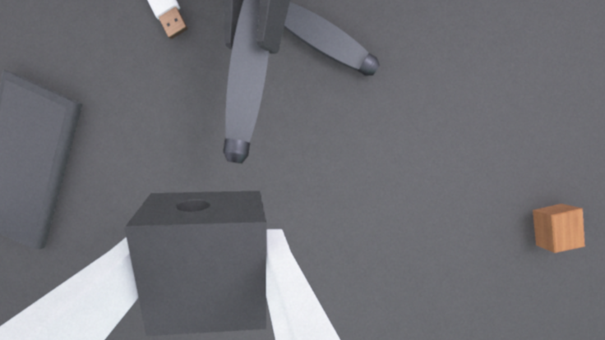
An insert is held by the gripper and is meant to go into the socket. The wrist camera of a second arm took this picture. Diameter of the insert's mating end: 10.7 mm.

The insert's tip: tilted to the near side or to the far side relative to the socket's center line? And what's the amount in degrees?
14° to the near side

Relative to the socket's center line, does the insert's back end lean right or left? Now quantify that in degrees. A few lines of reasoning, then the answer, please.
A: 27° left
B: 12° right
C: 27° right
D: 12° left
Tip at [234, 162]
50 mm back along its center line: [252, 36]
If it were straight, that would be at [229, 23]
The difference has a component of 26.4 px right
At about 2.65 px/mm, that's 26.4 / 2.65 = 10.0 mm
Its back end leans asin(10.0 / 50) = 12° that way, so its tip points left
=> B

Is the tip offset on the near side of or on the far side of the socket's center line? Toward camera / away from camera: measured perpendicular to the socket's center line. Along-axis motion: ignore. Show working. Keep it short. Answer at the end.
Tip at [234, 162], socket at [193, 205]
Gap along the axis ≈ 10.5 mm
Pushed straight in, it lands at [235, 186]
Its miss has a component of 16.5 px to the far side
Scale that way ≈ 0.82 px/mm
Offset = 16.5 / 0.82 = 20.1 mm
=> Far side

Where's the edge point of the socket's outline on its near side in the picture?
[192, 211]

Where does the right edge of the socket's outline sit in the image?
[209, 204]

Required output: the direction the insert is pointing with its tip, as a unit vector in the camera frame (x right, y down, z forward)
[-0.16, 0.98, 0.14]
